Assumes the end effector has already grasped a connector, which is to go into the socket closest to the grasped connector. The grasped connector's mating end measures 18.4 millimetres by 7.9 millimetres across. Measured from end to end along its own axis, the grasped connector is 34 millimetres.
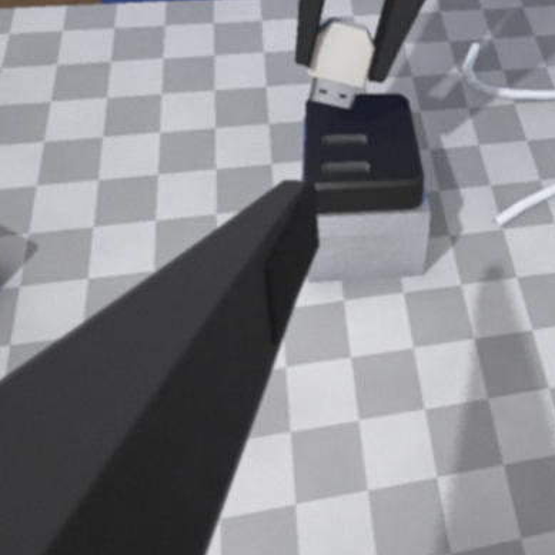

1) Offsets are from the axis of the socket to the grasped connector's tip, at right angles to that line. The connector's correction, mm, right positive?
5 mm

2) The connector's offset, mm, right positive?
-5 mm

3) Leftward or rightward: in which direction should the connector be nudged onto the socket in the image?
Rightward

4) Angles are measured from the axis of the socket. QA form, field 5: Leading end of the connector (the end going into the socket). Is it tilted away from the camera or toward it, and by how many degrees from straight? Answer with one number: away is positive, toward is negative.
-5°

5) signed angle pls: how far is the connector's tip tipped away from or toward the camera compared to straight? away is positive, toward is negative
-5°

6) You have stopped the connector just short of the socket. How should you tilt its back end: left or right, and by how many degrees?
Left, 15°

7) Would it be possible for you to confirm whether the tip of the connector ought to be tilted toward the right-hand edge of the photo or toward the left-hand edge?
It ought to be tilted toward the right-hand edge.

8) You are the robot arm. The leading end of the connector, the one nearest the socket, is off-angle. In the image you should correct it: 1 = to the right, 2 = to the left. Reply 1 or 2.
1
